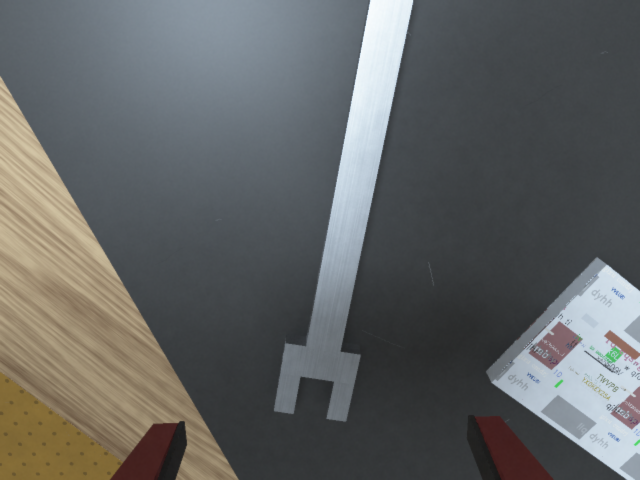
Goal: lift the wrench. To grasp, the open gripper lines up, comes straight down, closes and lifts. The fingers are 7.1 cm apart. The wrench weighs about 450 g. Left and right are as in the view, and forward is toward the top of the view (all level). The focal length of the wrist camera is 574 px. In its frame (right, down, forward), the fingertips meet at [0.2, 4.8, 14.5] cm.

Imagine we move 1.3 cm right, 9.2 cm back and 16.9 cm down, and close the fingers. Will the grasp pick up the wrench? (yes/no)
no

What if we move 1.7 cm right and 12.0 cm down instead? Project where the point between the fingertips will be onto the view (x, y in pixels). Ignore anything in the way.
[359, 262]

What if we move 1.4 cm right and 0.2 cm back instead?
[380, 434]
